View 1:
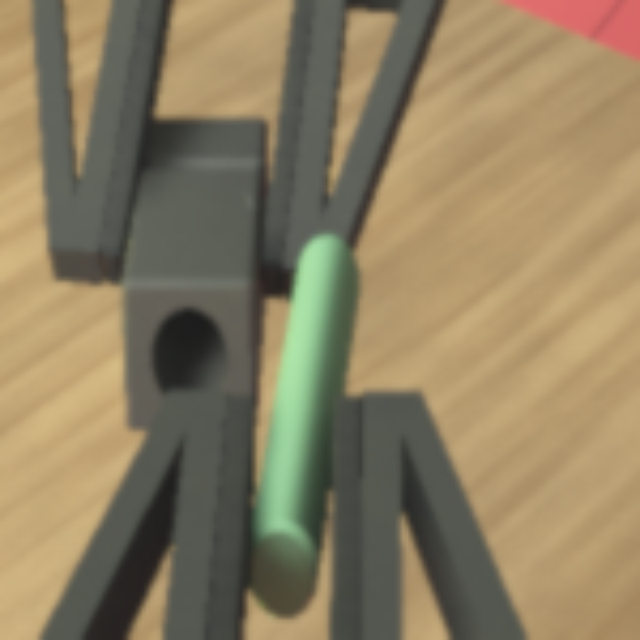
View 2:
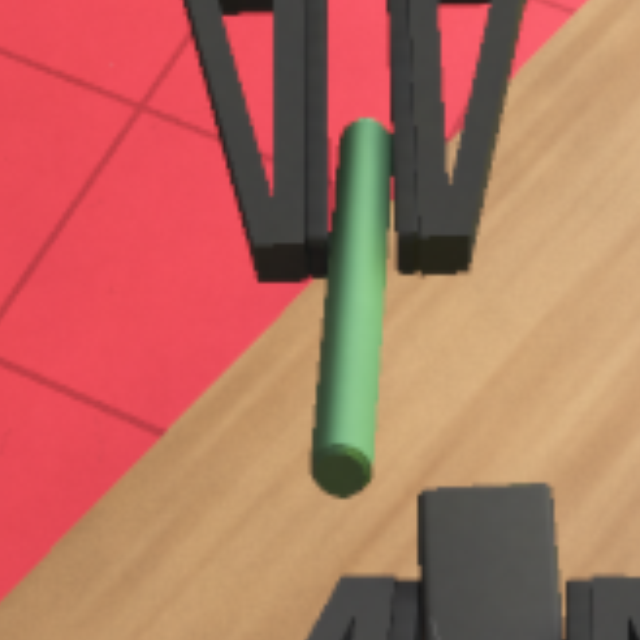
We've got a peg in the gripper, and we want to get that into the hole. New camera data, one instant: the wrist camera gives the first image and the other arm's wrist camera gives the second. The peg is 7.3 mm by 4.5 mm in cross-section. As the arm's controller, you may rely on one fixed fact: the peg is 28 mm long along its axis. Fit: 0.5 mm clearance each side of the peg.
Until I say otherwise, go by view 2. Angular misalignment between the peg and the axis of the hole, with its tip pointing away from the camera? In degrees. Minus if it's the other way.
-3
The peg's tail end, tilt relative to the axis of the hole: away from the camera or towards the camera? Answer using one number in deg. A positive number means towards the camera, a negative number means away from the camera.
-3
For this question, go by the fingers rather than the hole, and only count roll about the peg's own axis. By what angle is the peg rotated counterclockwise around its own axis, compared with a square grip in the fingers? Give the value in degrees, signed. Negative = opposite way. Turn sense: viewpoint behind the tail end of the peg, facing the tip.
0
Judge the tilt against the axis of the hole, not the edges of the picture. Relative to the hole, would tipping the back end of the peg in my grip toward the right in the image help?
No
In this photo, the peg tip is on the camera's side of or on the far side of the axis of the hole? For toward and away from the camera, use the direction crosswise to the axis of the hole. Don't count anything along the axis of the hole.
Camera's side
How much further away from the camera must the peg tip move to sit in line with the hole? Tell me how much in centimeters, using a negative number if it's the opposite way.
+0.72
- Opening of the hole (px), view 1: (189, 359)
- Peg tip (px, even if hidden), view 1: (330, 276)
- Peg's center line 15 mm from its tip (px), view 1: (305, 423)
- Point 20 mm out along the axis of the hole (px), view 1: (166, 554)
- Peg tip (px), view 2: (340, 476)
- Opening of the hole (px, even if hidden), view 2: (483, 519)
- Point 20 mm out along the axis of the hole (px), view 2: (468, 269)
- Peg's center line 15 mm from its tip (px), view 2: (355, 287)
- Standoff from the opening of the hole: 0.06 cm
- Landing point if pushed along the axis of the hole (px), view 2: (340, 485)
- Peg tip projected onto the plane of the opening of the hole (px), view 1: (330, 270)
